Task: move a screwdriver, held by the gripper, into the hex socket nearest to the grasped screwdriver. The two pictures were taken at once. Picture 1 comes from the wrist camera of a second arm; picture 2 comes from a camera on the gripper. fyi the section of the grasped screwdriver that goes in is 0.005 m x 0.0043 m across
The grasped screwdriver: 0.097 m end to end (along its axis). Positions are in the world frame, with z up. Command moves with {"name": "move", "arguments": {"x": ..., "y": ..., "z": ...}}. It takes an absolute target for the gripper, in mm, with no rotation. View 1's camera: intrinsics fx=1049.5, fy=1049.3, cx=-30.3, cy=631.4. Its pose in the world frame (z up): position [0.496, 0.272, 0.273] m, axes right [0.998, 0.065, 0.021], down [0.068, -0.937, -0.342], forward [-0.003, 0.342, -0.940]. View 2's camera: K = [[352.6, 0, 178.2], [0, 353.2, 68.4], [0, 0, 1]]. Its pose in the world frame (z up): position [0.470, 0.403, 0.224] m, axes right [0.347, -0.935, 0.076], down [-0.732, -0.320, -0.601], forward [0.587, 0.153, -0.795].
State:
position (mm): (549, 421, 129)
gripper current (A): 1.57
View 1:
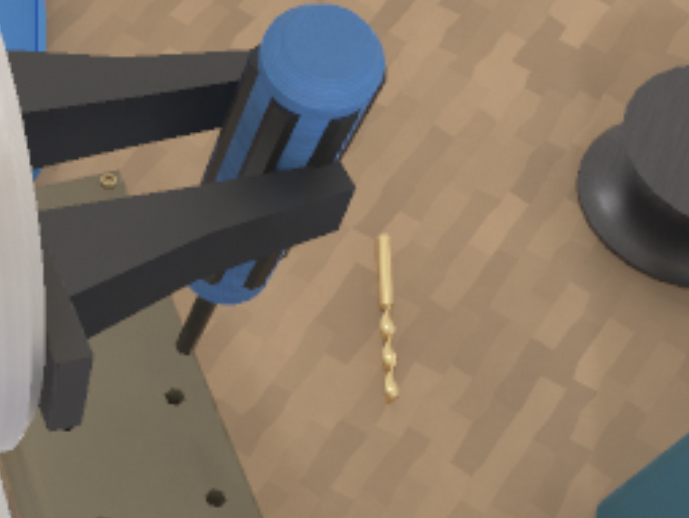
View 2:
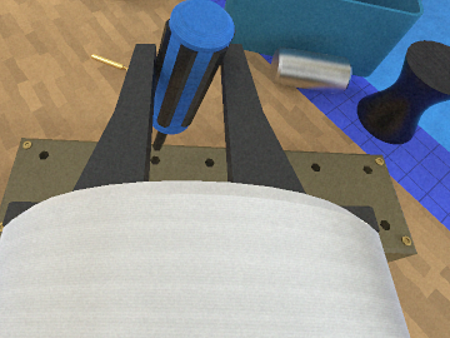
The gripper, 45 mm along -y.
{"name": "move", "arguments": {"x": 549, "y": 376, "z": 129}}

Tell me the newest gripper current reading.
1.57 A
